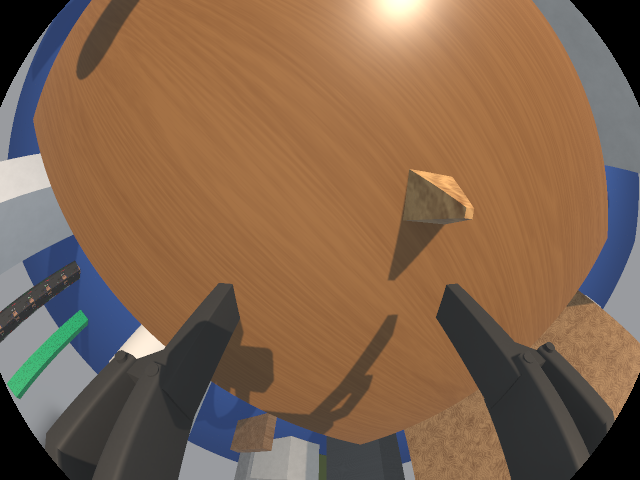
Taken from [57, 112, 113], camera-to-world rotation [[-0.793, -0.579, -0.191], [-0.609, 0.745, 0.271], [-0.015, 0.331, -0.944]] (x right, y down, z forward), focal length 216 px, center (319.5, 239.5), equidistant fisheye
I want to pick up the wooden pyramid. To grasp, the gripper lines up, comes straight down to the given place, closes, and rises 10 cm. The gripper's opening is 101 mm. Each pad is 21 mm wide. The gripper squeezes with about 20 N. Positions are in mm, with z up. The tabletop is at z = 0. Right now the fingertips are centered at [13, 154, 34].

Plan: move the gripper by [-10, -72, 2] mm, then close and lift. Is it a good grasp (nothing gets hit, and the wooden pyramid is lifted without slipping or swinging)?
Yes.
